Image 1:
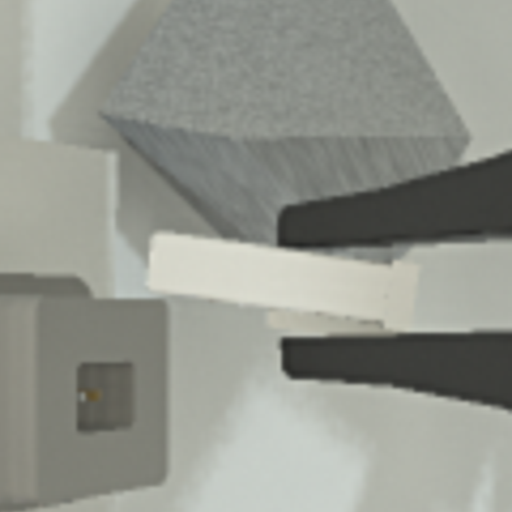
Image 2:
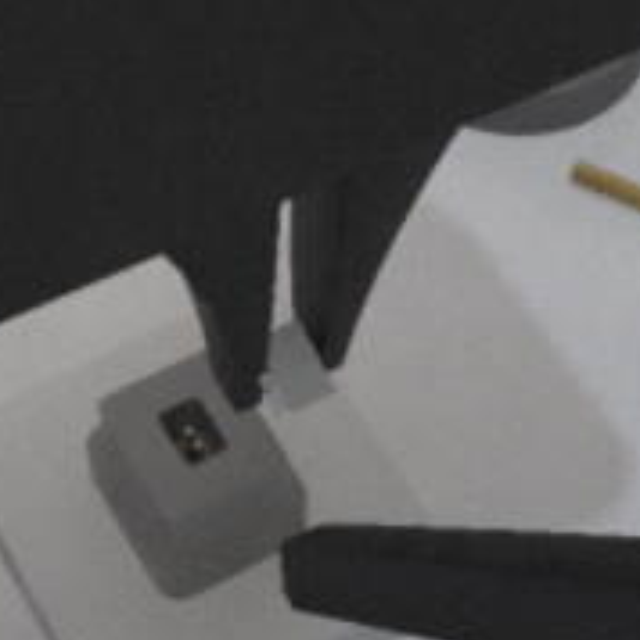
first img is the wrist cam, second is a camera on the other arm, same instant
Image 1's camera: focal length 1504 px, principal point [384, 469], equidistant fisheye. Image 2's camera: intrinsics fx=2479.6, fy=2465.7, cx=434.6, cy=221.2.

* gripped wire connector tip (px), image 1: [154, 261]
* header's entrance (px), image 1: [105, 396]
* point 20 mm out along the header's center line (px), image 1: [339, 405]
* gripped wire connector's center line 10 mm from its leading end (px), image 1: [285, 278]
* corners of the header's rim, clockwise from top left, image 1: [76, 363], [134, 361], [134, 427], [76, 434]
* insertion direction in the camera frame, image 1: [-0.91, -0.06, 0.41]
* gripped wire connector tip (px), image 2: [278, 380]
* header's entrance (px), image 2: [192, 431]
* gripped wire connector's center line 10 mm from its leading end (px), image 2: [286, 373]
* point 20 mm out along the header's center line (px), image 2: [182, 333]
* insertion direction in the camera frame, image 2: [-0.03, 0.57, 0.82]
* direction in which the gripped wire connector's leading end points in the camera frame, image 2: [-0.15, 0.14, 0.98]
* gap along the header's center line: 3.7 mm
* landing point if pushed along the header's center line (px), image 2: [279, 397]
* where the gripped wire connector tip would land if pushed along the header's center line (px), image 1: [114, 261]
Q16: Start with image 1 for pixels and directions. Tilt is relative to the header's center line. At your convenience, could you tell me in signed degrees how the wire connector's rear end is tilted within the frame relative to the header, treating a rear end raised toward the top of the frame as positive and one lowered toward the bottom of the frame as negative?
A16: -7.1°
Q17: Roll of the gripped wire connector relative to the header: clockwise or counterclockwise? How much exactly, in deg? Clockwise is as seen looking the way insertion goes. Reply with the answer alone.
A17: 0.0°
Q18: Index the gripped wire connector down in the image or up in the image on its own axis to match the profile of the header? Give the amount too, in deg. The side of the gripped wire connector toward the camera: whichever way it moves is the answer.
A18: 0.0°
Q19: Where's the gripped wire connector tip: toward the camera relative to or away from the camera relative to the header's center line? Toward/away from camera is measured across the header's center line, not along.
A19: away
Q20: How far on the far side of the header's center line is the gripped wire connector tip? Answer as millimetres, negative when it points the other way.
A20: 0.8
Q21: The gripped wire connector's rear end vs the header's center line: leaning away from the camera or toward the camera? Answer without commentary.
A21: away
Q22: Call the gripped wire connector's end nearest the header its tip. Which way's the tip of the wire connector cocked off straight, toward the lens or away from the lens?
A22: Toward
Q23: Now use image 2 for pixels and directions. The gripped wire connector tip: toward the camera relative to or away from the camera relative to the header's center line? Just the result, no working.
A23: away
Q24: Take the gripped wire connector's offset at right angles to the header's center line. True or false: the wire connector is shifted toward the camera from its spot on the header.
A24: False
